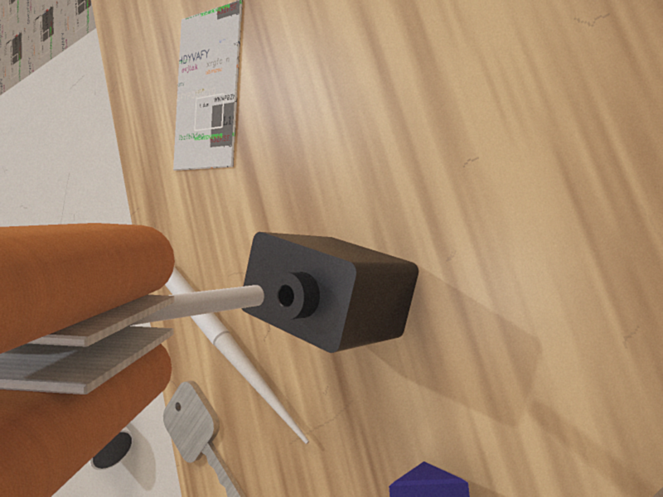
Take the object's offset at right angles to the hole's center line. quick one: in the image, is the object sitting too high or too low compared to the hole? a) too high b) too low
a
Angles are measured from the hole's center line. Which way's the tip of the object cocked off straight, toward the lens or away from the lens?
Toward
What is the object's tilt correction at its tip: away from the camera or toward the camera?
The tip needs 2° away from the camera.
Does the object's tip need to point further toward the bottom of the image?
Yes
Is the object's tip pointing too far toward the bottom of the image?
No
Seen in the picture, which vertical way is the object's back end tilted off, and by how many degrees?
Down, 3°
